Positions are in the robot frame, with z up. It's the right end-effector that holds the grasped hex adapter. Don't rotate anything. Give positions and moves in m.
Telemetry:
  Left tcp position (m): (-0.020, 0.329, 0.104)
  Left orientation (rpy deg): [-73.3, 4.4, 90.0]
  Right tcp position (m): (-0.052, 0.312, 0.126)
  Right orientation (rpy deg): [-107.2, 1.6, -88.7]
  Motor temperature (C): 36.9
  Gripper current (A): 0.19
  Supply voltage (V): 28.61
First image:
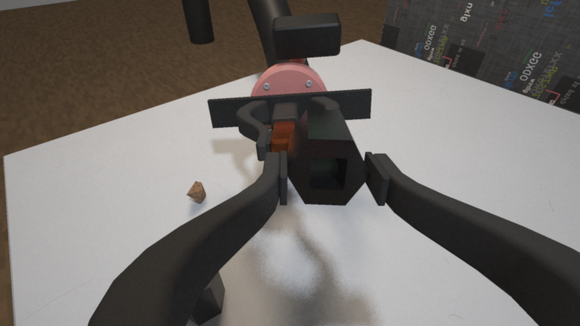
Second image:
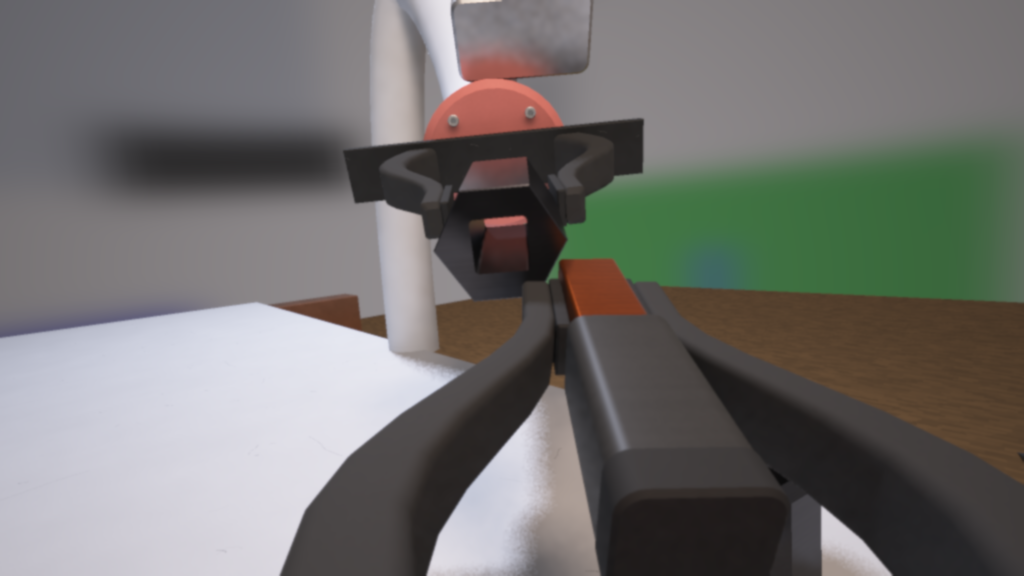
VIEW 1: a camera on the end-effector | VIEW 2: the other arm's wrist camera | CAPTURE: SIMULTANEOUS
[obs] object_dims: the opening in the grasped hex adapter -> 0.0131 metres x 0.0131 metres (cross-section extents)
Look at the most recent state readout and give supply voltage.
28.61 V
